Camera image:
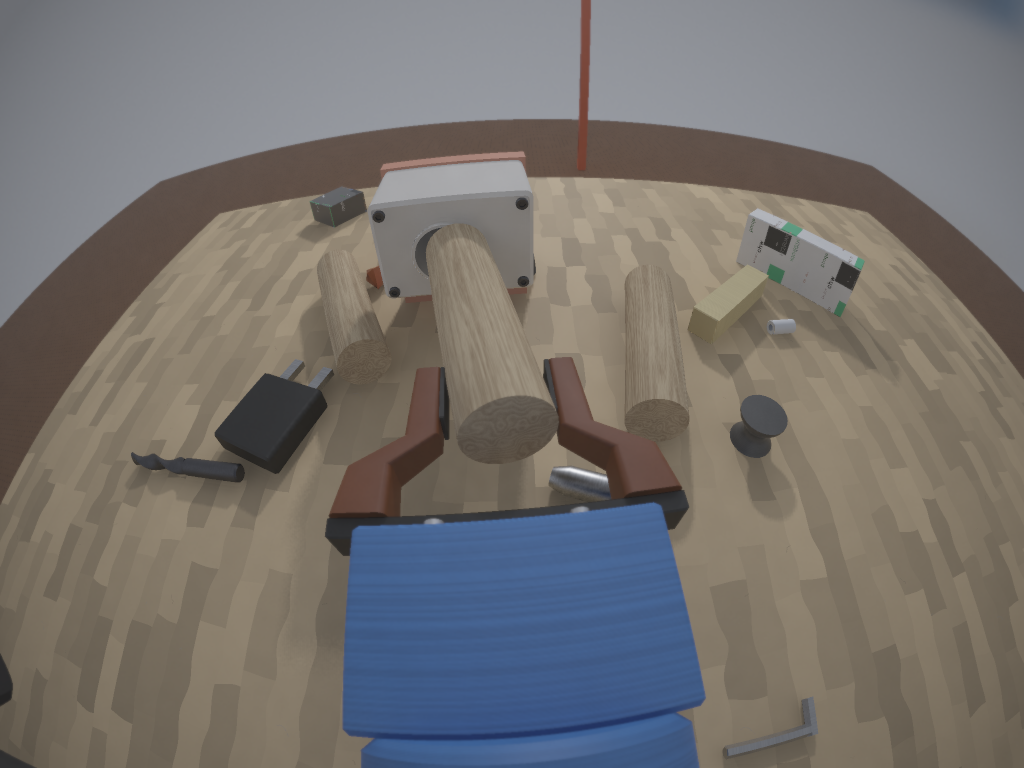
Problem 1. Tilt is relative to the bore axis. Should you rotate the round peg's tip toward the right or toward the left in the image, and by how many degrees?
Toward the right, 8.2°
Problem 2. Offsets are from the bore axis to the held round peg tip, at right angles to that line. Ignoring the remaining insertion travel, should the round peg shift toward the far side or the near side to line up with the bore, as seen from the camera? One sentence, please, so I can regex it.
It should shift toward the far side.
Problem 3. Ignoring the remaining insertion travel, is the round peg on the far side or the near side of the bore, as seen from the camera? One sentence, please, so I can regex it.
It is on the near side.
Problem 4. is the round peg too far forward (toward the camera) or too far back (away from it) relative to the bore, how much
too far forward, 3.4 mm
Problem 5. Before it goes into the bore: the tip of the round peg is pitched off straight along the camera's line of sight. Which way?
Away from the lens
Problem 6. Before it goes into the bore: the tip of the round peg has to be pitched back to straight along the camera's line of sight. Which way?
Toward the lens
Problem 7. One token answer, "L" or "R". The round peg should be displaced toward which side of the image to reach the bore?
L
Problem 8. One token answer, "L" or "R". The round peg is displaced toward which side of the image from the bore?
R
